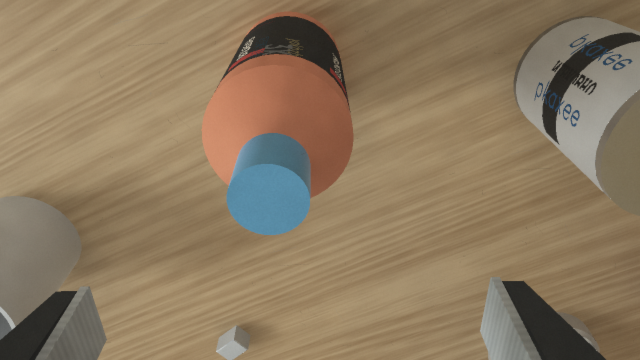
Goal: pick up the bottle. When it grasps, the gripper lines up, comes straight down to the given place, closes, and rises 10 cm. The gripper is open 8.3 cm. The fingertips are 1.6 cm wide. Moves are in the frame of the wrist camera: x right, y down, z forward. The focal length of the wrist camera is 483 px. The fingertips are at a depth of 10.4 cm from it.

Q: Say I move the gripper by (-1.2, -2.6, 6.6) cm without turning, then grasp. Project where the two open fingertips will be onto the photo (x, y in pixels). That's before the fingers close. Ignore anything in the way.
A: (151, 186) and (387, 181)

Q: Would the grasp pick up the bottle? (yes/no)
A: yes

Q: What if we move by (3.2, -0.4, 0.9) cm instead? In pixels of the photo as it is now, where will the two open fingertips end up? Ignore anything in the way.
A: (253, 285) and (608, 277)
